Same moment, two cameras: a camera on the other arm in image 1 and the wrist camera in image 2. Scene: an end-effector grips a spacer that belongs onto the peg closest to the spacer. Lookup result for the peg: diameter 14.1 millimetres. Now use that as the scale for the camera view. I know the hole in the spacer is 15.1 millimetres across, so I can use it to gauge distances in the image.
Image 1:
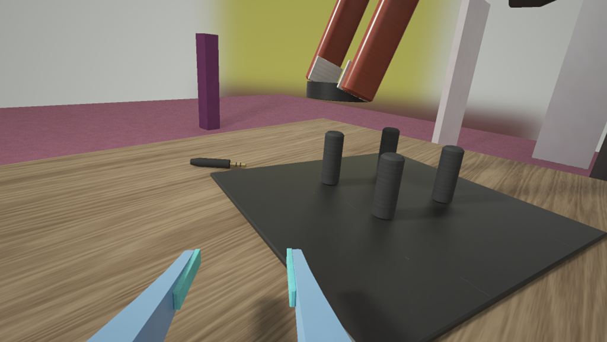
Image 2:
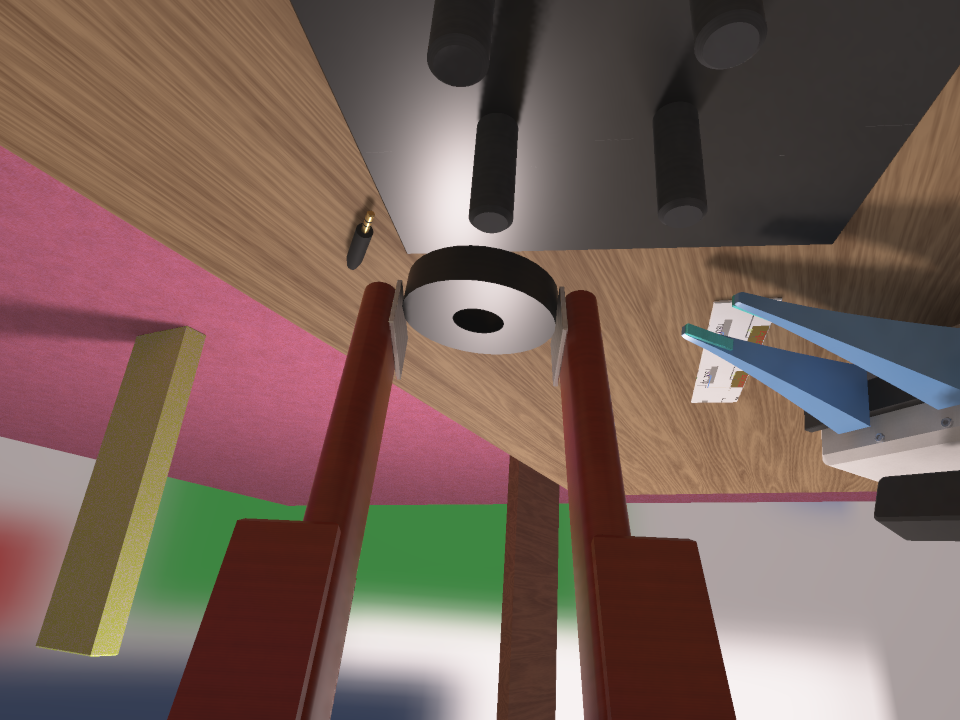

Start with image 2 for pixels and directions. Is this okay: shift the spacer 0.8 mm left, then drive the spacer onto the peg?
No. That move goes the wrong way. Tilt the spacer's rear end 3.5 deg right, pivoting on its leading end. Move the spacer 0.8 mm right. Then guide it straight on.
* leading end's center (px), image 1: (337, 99)
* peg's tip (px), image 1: (335, 132)
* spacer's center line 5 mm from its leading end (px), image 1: (338, 92)
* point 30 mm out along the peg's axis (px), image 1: (339, 90)
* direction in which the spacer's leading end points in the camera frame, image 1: [-0.07, 0.96, 0.28]
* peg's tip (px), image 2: (490, 223)
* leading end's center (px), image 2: (482, 289)
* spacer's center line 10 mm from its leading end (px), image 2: (478, 318)
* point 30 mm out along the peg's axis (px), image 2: (484, 307)
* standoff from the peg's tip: 23.6 mm
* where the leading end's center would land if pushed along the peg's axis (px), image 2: (487, 223)
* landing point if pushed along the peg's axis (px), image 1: (334, 132)
